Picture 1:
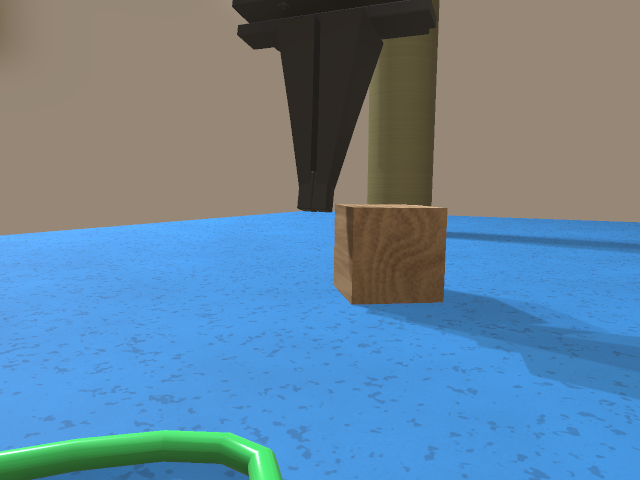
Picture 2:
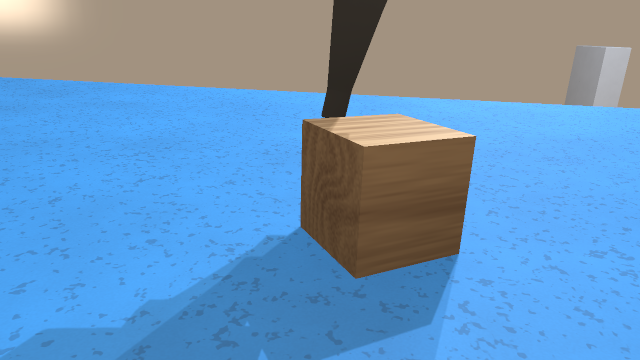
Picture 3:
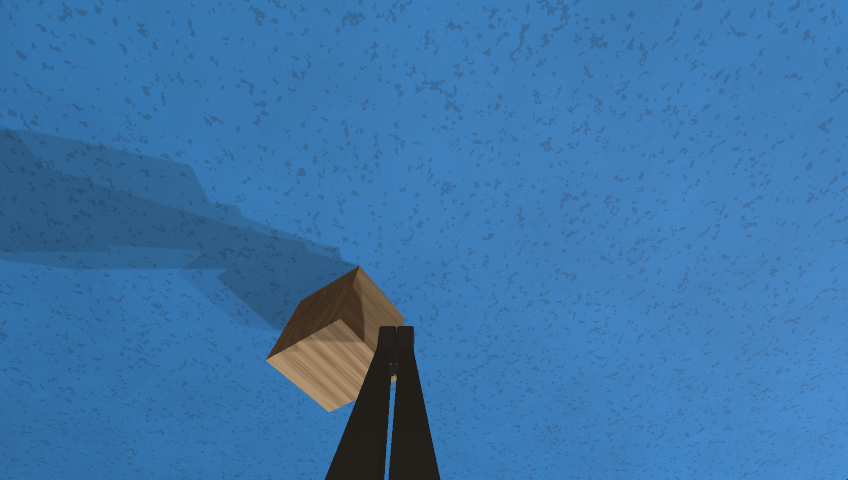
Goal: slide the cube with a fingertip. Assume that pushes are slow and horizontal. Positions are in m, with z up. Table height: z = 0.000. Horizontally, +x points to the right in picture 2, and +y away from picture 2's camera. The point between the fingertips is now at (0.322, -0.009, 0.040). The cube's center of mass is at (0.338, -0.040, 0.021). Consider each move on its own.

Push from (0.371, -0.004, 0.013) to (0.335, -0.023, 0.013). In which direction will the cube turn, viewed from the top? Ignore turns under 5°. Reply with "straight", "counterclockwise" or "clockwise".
counterclockwise

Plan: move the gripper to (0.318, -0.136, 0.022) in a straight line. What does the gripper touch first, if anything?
The cube

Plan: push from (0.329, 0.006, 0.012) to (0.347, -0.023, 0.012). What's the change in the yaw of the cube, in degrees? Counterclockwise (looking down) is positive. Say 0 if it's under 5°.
-38
